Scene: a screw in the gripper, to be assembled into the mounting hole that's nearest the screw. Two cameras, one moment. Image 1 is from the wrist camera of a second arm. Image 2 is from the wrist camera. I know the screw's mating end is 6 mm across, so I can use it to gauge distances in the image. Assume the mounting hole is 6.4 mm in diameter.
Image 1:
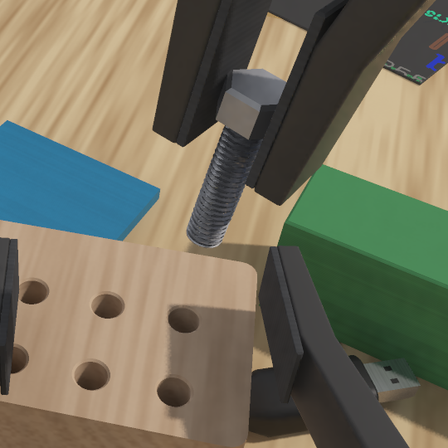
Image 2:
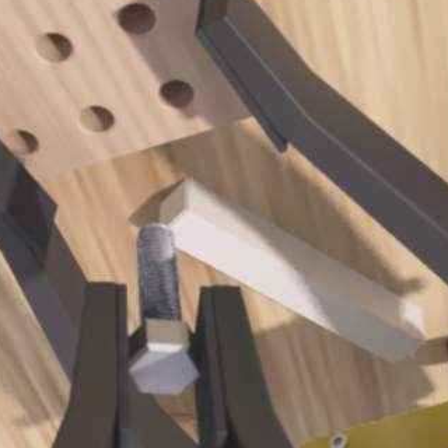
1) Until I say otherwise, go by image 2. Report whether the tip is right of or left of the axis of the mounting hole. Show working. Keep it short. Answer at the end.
Tip at x=155, y=237, mounting hole at x=176, y=95
Gap along the axis ≈ 37.8 mm
Pushed straight in, it lands at x=166, y=82
Its miss has a component of 10.6 px left
Scale that way ≈ 5.71 px/mm
Offset = 10.6 / 5.71 = 1.9 mm
Answer: left

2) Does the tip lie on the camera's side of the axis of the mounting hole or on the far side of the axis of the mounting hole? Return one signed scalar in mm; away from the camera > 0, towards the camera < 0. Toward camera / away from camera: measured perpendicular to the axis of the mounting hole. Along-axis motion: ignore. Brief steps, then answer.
Image 2: tip at x=155, y=237, mounting hole at x=176, y=95
Image 1: tip at x=203, y=236, mounting hole at x=174, y=390
Let g be the gap along the axis, d the offset away from image 2's camera, and s the offset to the right in image 2
s ≈ -1.8 mm
In image 2 it looks 21.4 mm out along the axis: 0.63 g + 0.78 d + 0.01 s = 21.4
In image 1 it looks 24.1 mm out along the axis: 0.56 g - 0.77 d - 0.31 s = 24.1
Solving: g = 37.8 mm, d = -3.1 mm
Answer: -3.1

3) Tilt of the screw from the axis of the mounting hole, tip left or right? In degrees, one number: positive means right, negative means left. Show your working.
Tip at x=155, y=237
20 mm back along its center line: x=161, y=329
If it were straight, that would be at x=148, y=340
The difference has a component of 12.3 px right
At about 7.24 px/mm, that's 12.3 / 7.24 = 1.7 mm
Its rear end leans asin(1.7 / 20) = 5° that way, so its tip points left
Answer: -5

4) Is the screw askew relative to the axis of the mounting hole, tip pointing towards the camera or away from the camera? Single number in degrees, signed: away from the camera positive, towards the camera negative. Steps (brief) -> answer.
If it were straight, the screw would be seen about 46° from end-on
It's seen about 40° from end-on
Its rear end leans 46 - 40 = 6° towards the camera, so its tip points away from the camera
Answer: 6

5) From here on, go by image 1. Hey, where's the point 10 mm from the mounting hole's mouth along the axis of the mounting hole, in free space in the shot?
x=181, y=358

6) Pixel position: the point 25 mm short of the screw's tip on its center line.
x=254, y=105

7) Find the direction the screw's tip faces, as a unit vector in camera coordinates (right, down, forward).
[-0.17, 0.73, 0.66]

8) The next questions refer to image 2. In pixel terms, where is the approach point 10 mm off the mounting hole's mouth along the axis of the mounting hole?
x=174, y=132

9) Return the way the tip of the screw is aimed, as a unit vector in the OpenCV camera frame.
[0.02, -0.64, 0.77]

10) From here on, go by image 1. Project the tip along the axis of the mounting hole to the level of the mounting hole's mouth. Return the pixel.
x=174, y=374
